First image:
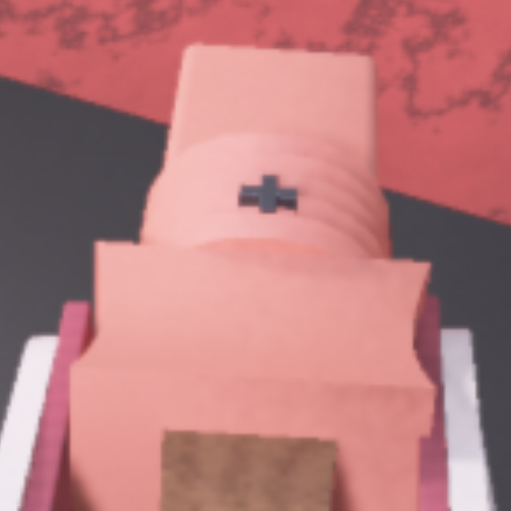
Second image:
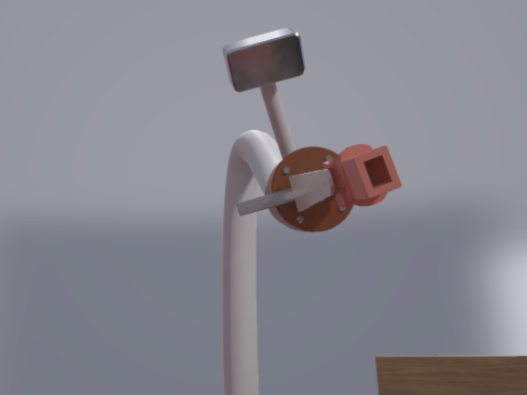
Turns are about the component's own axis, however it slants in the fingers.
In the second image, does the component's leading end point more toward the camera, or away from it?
Toward

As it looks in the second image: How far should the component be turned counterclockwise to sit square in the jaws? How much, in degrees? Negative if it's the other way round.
-5.5
